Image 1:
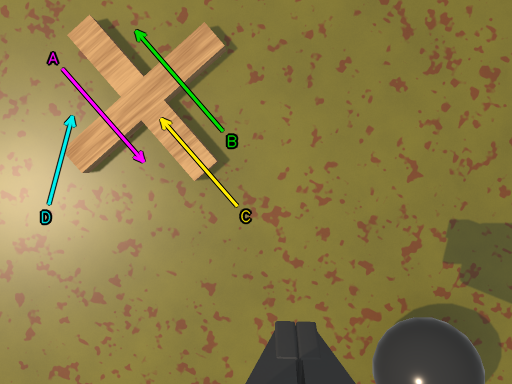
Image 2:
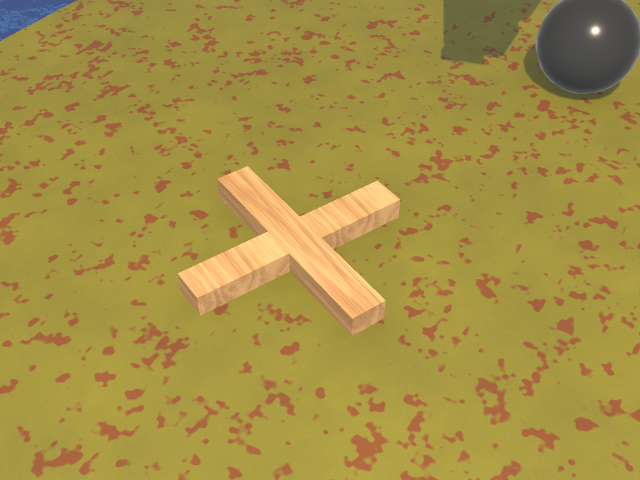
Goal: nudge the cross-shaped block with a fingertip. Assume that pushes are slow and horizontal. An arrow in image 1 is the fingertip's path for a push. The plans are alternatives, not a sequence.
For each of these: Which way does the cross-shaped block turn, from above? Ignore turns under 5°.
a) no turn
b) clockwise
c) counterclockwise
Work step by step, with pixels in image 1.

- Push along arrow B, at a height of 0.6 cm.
Center of mass: (145, 99)
Path: (222, 130) to (136, 31)
Looking along the push, its line passes 2.7 cm right of the center of mass.
Pushing on the right turns it counterclockwise.
Answer: c

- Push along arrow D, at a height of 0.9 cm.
Center of mass: (145, 99)
Path: (49, 203) to (72, 117)
Looking along the push, its line passes 4.6 cm left of the center of mass.
Pushing on the left turns it clockwise.
Answer: b
